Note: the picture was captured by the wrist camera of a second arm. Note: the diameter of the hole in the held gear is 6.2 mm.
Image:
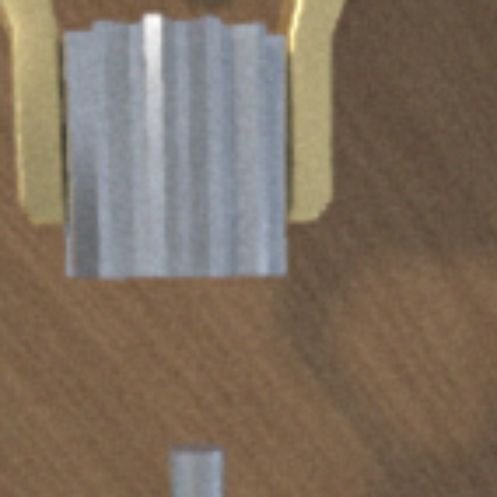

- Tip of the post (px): [196, 448]
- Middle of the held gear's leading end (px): [177, 275]
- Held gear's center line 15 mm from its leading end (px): [174, 125]
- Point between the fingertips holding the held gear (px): [175, 222]
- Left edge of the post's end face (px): [168, 449]
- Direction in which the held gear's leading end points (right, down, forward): [0.01, 0.99, 0.16]
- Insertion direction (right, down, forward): [0.02, 0.99, 0.16]
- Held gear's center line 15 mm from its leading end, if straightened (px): [173, 125]
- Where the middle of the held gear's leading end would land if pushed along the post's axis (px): [181, 443]
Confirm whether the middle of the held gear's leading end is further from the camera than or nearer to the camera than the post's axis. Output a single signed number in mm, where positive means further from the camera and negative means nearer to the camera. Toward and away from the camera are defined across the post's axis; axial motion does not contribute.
2.9
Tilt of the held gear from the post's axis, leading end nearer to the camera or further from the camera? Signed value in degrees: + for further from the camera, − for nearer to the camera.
0
